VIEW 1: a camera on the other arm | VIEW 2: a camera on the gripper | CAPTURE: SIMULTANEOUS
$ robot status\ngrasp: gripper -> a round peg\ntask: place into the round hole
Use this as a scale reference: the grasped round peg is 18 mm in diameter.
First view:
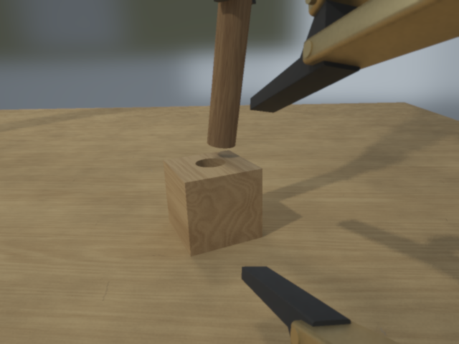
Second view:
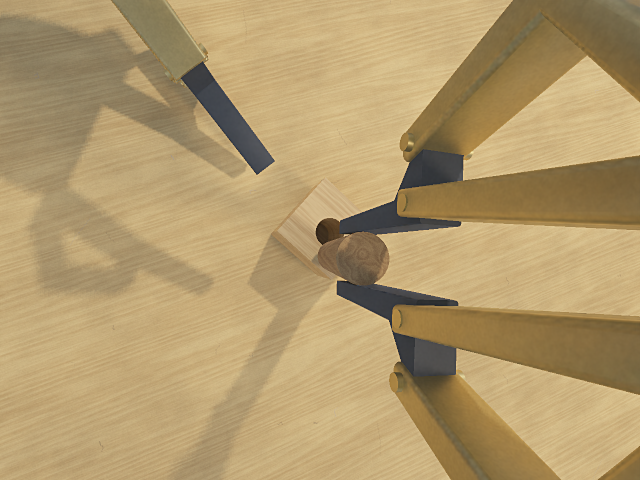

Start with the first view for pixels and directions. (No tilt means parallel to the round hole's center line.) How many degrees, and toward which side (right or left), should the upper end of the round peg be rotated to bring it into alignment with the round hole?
8° to the left
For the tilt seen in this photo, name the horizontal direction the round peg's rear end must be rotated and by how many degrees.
Left, 8°
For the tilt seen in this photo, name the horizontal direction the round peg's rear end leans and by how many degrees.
Right, 8°
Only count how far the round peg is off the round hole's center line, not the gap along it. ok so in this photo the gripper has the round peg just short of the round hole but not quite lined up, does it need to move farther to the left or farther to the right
farther to the left
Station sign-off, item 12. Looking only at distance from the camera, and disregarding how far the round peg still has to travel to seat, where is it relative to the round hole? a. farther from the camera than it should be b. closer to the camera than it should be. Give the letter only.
a
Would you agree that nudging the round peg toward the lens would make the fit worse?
No
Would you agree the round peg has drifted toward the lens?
No
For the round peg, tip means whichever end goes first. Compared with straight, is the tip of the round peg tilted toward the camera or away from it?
The tip is tilted 4° away from the camera.
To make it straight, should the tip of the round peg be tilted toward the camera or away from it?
The tip should be tilted 4° toward the camera.
